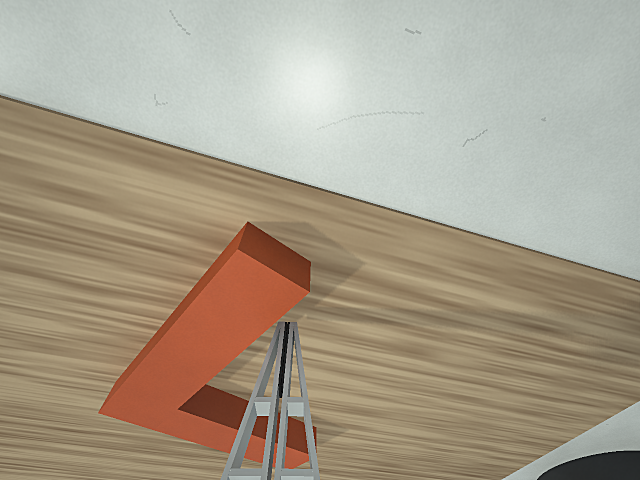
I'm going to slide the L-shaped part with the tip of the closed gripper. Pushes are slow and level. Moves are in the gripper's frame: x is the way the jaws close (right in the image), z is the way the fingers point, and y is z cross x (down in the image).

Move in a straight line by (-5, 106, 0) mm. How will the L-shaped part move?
It slides, and turns clockwise by about 10° (seen from above).
